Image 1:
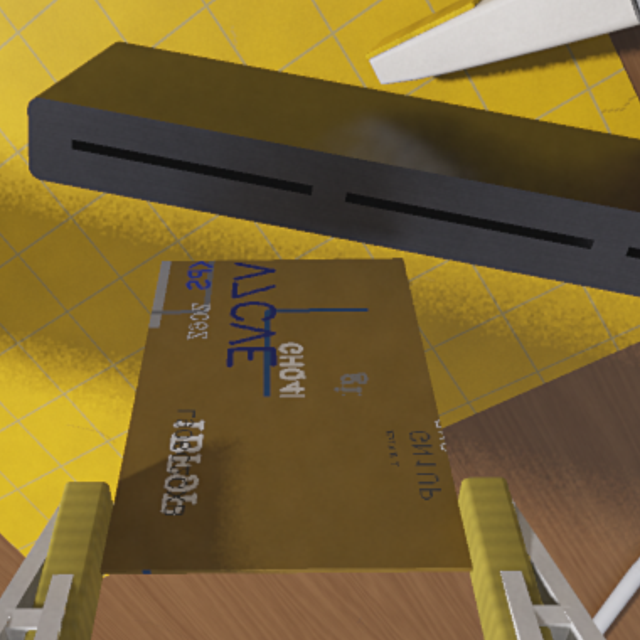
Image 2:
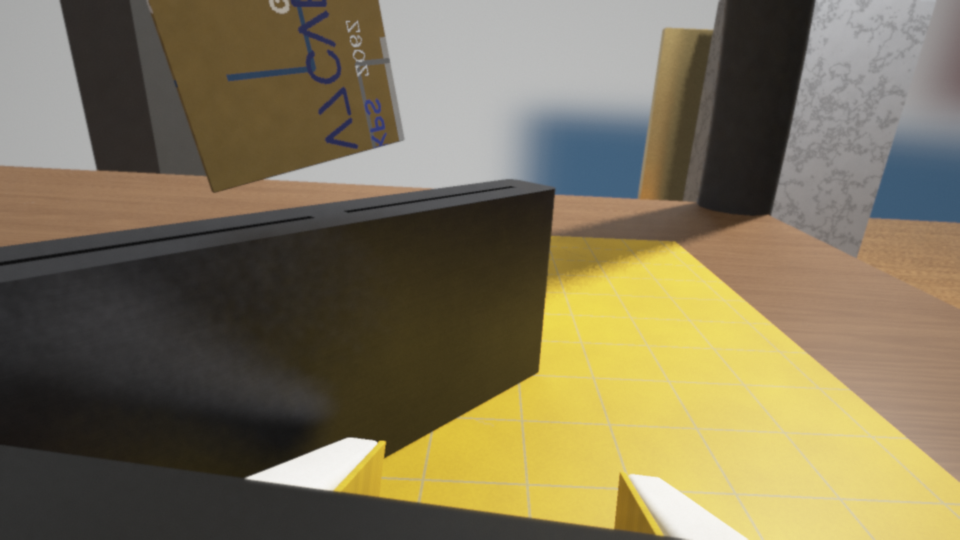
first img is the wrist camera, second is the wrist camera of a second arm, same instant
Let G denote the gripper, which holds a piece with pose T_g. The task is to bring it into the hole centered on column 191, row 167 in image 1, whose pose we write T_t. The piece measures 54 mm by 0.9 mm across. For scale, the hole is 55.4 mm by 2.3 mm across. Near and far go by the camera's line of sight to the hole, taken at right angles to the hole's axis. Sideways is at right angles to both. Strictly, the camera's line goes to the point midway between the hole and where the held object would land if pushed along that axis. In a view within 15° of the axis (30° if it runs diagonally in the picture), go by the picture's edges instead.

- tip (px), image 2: [324, 162]
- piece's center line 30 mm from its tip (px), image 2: [288, 20]
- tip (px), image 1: [282, 260]
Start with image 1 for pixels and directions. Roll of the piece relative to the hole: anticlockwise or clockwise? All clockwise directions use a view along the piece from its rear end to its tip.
anticlockwise
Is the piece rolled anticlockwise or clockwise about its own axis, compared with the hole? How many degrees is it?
anticlockwise, 9 deg
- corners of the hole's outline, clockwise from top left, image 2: [343, 210], [510, 186], [516, 187], [348, 212]
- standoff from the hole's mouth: 8.6 mm
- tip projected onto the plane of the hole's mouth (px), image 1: [287, 245]
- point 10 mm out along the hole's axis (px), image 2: [442, 157]
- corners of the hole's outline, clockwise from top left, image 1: [71, 139], [312, 185], [310, 195], [71, 149]
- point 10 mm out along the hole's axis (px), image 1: [180, 182]
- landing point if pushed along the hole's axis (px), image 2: [326, 198]
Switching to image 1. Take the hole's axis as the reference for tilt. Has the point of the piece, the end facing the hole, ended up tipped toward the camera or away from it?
Toward the camera
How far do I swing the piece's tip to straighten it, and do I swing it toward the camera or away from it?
3°, away from the camera
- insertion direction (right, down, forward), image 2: [-0.04, 0.94, 0.34]
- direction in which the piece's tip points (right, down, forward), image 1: [0.01, -0.64, 0.77]
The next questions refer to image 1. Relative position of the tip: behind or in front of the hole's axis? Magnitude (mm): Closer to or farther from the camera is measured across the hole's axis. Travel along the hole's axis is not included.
behind, 6.7 mm
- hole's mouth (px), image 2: [441, 197]
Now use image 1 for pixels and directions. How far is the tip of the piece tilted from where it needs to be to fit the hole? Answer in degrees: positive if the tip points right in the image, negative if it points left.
-10°
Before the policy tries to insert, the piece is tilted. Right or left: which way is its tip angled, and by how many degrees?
Left, 10 degrees
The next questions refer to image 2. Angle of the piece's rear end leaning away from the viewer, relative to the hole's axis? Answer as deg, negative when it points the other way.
-1
